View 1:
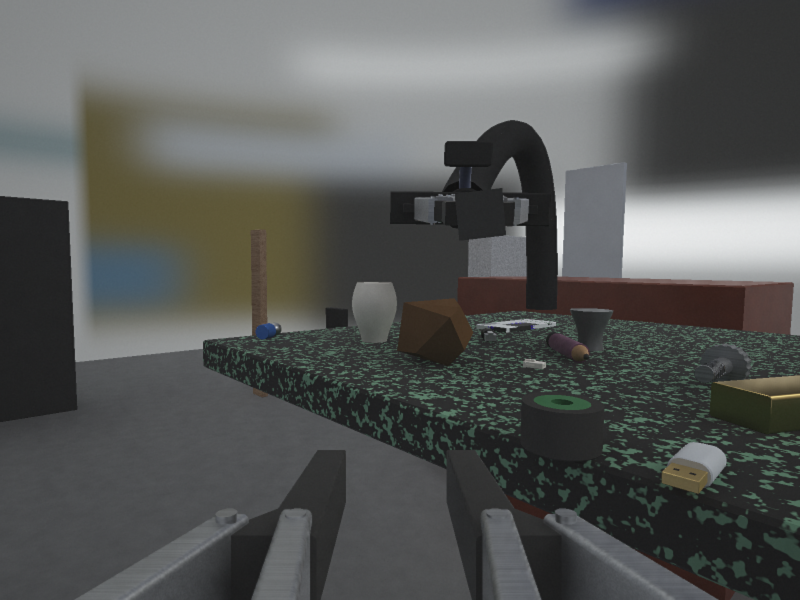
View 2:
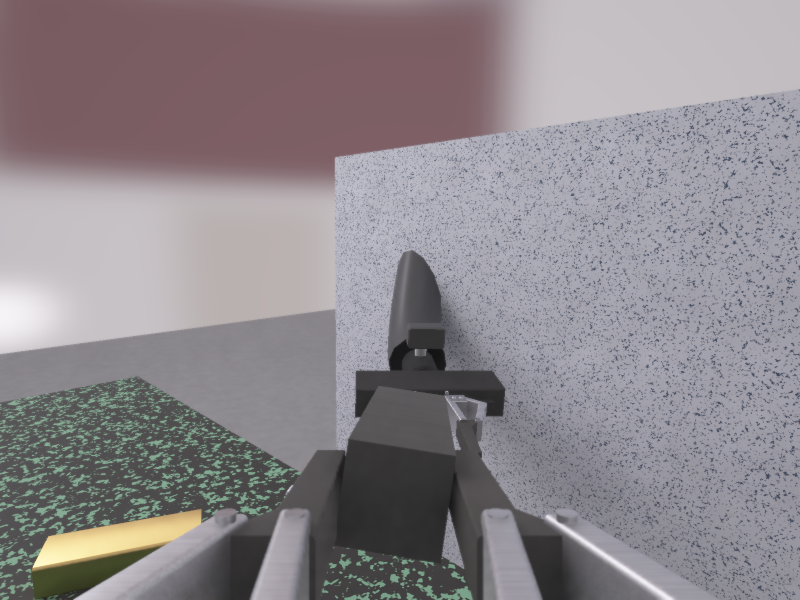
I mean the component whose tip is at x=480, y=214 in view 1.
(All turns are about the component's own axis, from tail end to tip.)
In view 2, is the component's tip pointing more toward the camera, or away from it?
away

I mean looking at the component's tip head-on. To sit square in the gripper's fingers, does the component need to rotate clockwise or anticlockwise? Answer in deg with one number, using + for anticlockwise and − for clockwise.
-8.0

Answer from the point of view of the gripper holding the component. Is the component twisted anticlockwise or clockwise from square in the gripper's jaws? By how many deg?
clockwise, 8.0°

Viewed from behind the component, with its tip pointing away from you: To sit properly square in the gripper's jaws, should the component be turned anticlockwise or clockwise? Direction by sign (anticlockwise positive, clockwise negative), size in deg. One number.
+8.0
